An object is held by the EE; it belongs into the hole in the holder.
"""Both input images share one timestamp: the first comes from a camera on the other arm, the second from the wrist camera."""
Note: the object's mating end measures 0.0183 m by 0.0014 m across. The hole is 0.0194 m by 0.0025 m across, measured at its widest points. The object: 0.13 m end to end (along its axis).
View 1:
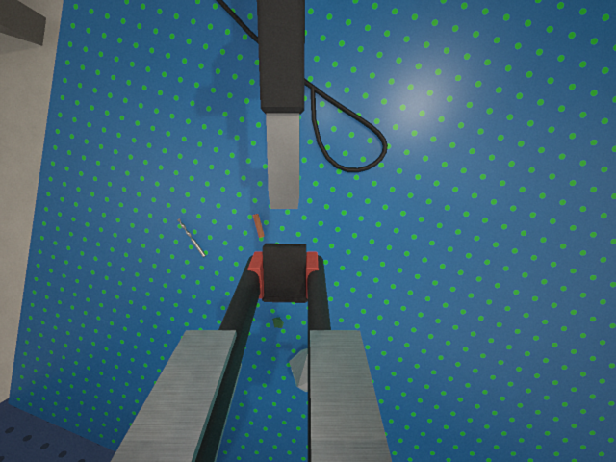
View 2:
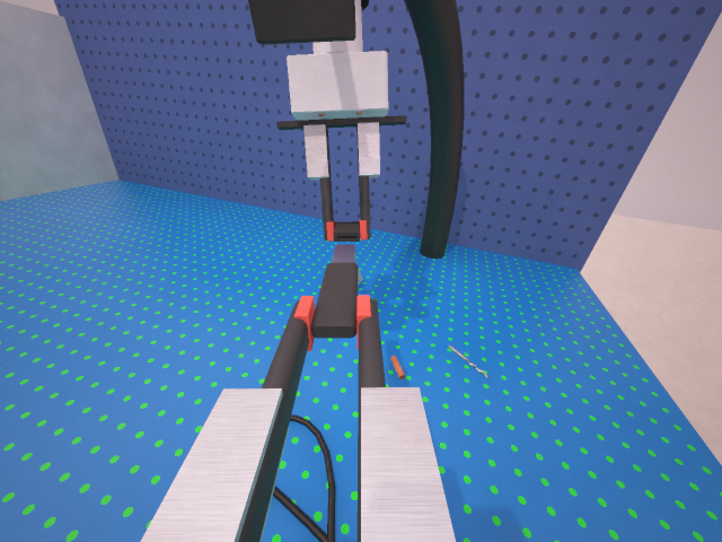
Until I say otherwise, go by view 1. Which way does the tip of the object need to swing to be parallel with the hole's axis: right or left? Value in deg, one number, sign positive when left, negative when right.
0

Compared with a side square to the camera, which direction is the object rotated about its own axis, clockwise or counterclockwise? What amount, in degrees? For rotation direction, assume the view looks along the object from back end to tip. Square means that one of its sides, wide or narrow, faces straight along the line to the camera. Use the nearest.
7° clockwise

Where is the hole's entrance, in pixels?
[284, 245]

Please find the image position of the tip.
[284, 208]

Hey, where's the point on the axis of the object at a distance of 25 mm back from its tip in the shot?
[283, 165]

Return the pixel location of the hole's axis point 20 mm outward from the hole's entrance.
[284, 213]

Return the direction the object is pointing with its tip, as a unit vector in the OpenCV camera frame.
[-0.01, 0.97, 0.22]

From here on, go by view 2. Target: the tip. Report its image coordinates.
[345, 244]

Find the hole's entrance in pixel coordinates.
[346, 237]

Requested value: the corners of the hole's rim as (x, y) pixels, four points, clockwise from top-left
[336, 235], [356, 235], [356, 238], [337, 238]

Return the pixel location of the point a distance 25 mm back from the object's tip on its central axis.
[344, 254]

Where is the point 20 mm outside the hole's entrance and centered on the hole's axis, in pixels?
[345, 243]

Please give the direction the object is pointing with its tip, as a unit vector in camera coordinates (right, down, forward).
[0.00, -0.42, 0.91]

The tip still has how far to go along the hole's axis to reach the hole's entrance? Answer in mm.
23 mm

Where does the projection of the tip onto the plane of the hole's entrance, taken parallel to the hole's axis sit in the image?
[346, 237]

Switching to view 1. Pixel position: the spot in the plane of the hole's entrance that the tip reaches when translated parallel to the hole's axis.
[284, 245]

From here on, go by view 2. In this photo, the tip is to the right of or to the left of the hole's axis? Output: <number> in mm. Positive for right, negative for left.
0

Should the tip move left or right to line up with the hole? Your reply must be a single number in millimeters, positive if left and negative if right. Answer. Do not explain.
0
